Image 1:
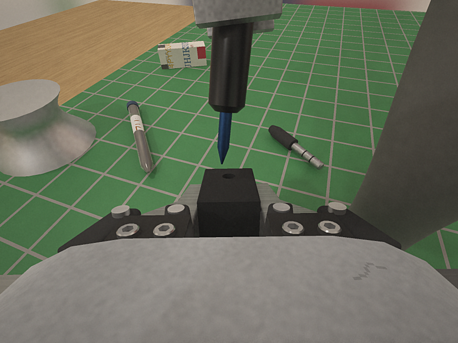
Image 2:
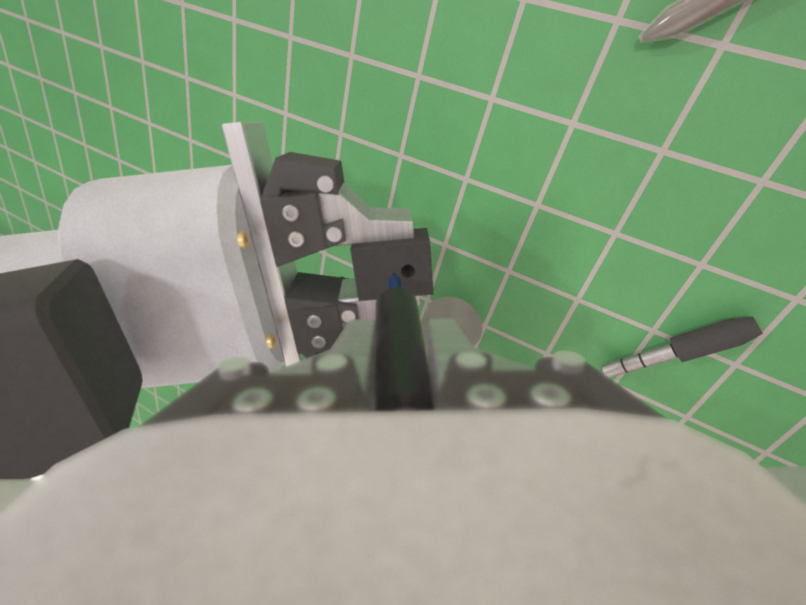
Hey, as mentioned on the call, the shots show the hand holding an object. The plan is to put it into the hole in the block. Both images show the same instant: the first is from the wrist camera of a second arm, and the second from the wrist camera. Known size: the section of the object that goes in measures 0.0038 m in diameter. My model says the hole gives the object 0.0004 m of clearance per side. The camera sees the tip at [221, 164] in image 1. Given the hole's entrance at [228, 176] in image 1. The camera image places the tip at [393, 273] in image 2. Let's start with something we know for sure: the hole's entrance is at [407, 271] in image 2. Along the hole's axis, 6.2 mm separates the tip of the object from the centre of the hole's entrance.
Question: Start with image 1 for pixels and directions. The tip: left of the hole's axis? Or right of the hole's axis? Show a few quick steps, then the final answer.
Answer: Tip at [221, 164], hole at [228, 176]
Gap along the axis ≈ 6.2 mm
Pushed straight in, it lands at [222, 181]
Its miss has a component of 6.4 px left
Scale that way ≈ 2.88 px/mm
Offset = 6.4 / 2.88 = 2.2 mm
=> left

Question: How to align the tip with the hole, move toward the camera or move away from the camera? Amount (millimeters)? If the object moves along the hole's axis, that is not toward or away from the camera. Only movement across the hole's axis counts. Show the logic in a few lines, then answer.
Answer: Image 1: tip at [221, 164], hole at [228, 176]
Image 2: tip at [393, 273], hole at [407, 271]
Let g be the gap along the axis, d the offset away from image 1's camera, and s the offset to the right in image 1
s ≈ -2.2 mm
In image 1 it looks 4.0 mm out along the axis: 0.92 g + 0.4 d + 0.01 s = 4.0
In image 2 it looks -4.3 mm across the axis (right is positive): 1.0 d + 0.07 s = -4.3
Solving: g = 6.2 mm, d = -4.1 mm
=> away, 4.1 mm

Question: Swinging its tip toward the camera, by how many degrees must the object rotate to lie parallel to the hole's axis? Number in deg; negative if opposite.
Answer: -2

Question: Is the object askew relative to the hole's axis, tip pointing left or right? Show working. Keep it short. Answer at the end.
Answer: Tip at [221, 164]
30 mm back along its center line: [230, 64]
If it were straight, that would be at [218, 63]
The difference has a component of 11.3 px right
At about 3.56 px/mm, that's 11.3 / 3.56 = 3.2 mm
Its rear end leans asin(3.2 / 30) = 6° that way, so its tip points left
=> left
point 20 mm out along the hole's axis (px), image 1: [227, 119]
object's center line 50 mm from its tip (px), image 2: [403, 388]
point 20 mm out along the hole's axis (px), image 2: [409, 297]
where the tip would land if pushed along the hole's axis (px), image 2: [394, 266]
